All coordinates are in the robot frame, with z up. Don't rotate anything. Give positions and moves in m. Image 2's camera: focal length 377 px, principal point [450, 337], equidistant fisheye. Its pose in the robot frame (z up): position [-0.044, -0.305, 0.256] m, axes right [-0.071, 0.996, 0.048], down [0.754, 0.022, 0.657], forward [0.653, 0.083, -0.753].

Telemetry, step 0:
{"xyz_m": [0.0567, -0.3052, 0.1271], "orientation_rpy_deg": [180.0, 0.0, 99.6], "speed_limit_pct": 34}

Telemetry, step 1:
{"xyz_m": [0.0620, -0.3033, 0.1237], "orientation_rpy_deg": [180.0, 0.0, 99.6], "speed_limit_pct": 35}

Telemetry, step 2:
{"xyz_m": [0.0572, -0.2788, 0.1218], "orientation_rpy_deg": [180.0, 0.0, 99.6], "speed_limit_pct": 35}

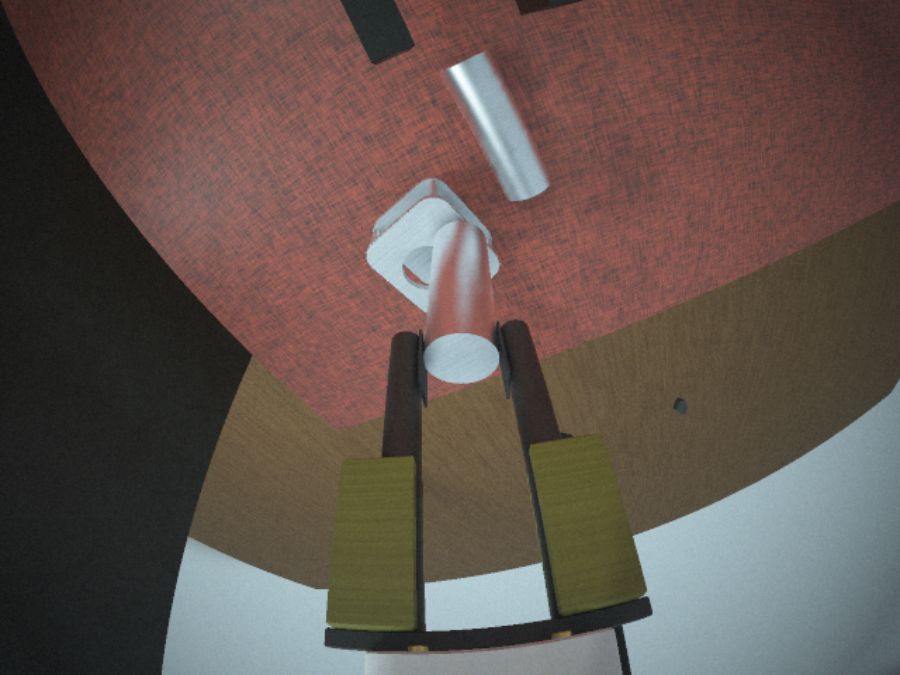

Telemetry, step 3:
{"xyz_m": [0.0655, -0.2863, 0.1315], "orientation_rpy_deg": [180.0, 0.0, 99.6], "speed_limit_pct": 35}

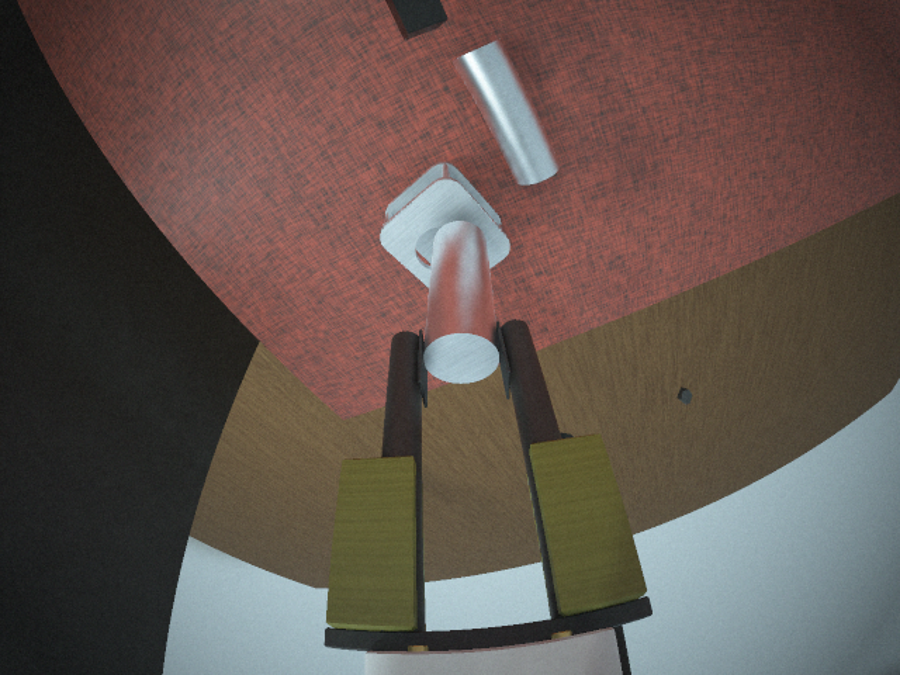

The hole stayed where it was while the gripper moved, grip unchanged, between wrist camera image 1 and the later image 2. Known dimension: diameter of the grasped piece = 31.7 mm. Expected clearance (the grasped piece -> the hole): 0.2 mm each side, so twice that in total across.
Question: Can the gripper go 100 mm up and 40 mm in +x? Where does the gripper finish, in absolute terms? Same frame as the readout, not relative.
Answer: [0.1055, -0.2863, 0.2315]
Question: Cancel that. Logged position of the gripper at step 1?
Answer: [0.0620, -0.3033, 0.1237]
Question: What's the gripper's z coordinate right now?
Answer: 0.1315 m
